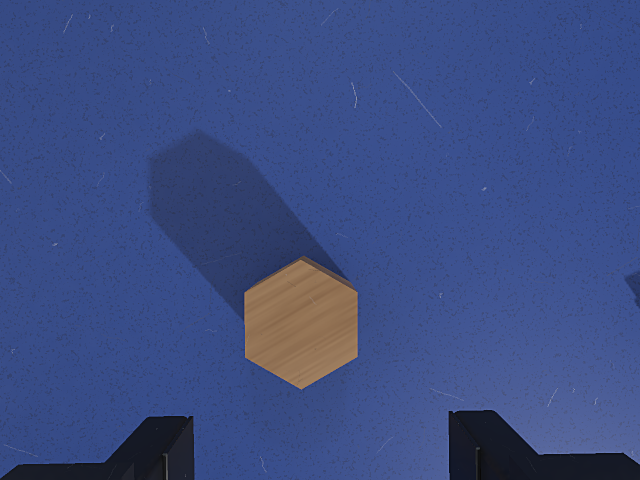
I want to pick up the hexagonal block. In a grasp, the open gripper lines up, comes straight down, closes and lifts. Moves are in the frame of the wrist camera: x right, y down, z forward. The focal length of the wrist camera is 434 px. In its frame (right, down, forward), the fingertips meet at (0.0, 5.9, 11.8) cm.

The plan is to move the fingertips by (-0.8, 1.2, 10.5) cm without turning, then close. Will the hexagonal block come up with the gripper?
No

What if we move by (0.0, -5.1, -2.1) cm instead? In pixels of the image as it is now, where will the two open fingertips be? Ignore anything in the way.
(167, 278) and (476, 272)

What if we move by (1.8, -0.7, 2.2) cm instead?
(270, 402) and (485, 398)

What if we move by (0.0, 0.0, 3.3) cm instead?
(223, 411) and (422, 407)
